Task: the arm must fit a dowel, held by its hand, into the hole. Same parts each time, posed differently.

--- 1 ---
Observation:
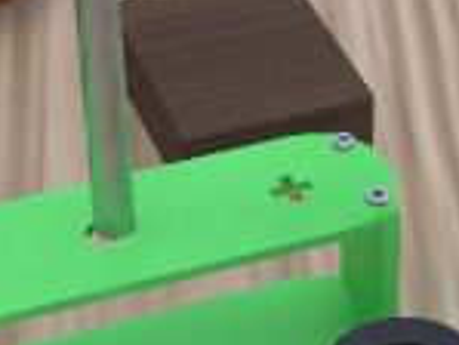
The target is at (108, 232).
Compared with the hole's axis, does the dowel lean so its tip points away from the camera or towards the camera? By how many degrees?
0°
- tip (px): (114, 226)
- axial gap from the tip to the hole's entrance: 0.2 mm

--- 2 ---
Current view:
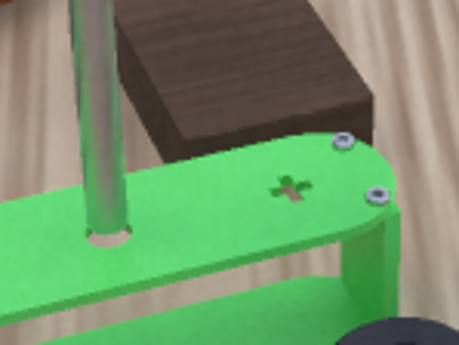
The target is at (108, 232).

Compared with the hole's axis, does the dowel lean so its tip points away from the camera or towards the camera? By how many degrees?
0°
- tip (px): (107, 221)
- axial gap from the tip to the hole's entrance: 2.3 mm

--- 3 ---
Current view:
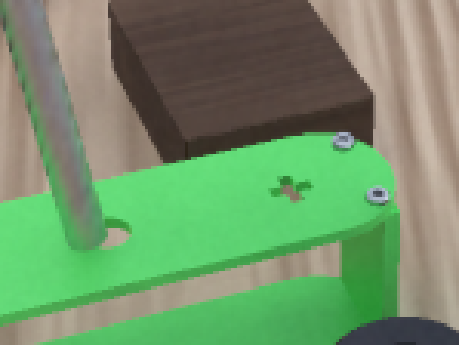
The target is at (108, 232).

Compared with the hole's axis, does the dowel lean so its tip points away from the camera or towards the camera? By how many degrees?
2° towards
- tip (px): (87, 237)
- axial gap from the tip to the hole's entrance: 2.2 mm

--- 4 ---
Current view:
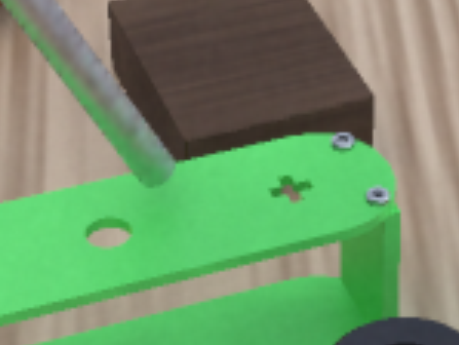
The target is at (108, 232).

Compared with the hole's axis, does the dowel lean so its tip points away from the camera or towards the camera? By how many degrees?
9° away
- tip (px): (157, 171)
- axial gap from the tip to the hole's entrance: 4.6 mm

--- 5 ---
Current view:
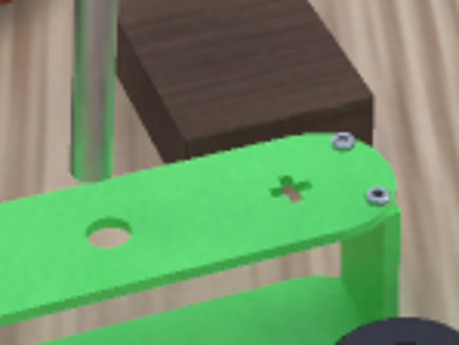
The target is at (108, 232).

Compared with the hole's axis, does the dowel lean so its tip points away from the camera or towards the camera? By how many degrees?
0°
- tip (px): (90, 170)
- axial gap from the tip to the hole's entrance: 12.0 mm

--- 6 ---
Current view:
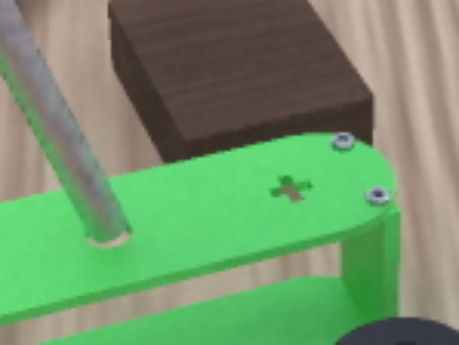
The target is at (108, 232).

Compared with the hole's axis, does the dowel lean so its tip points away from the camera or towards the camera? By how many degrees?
2° away
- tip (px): (108, 227)
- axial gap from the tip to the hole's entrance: 3.0 mm
